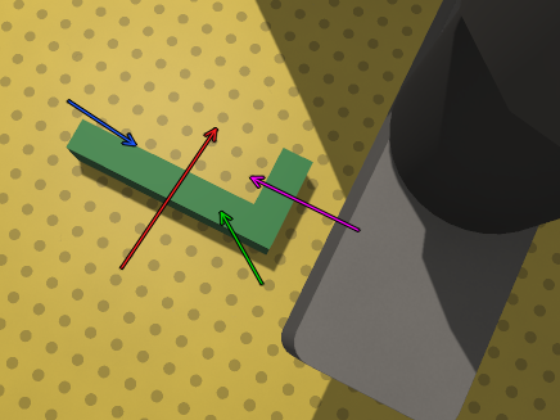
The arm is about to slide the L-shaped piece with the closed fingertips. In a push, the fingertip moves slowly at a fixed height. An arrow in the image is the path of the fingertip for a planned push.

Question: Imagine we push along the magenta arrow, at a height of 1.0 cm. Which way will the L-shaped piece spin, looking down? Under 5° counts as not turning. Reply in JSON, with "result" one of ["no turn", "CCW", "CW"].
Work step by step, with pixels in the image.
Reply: The push goes from (358, 230) to (251, 177).
In the image, it goes mostly left.
The center of mass is at (200, 188).
The push's line passes above the center of mass.
Pushing left, above the center of mass, turns it counterclockwise.
Answer: {"result": "CCW"}
